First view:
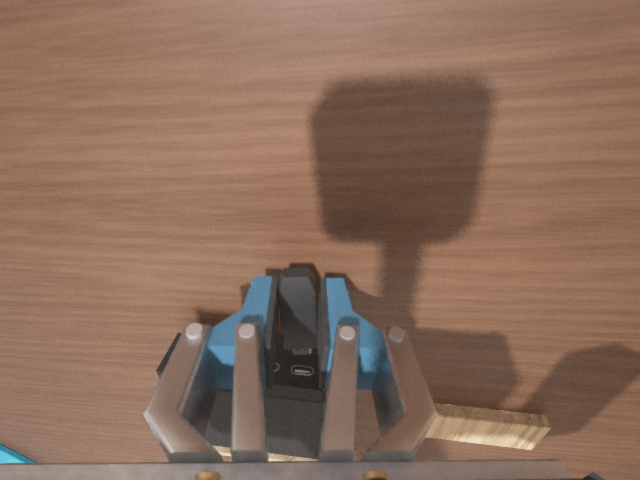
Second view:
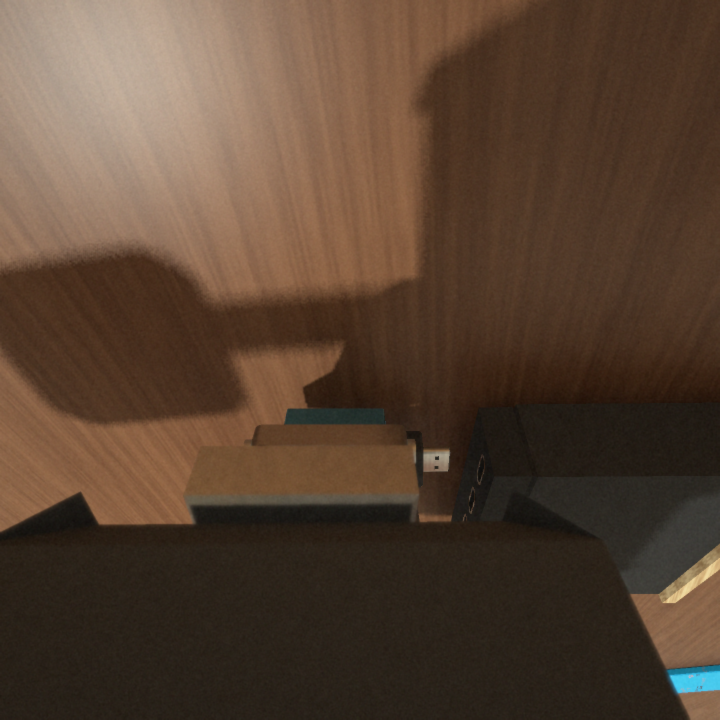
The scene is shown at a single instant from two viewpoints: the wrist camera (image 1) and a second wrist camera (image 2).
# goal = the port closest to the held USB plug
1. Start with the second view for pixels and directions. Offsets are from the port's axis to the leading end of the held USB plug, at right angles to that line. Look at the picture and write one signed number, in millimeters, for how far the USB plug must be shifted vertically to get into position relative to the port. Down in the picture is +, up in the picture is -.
+2.8 mm

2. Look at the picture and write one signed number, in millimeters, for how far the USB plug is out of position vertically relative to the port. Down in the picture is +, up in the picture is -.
-2.8 mm

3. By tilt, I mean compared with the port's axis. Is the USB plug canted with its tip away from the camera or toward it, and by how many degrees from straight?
Tip toward the camera, 3°

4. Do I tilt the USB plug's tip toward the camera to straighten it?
No.

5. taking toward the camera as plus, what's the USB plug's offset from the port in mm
-2.6 mm

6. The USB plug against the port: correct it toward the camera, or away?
toward the camera

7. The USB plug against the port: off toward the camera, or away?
away
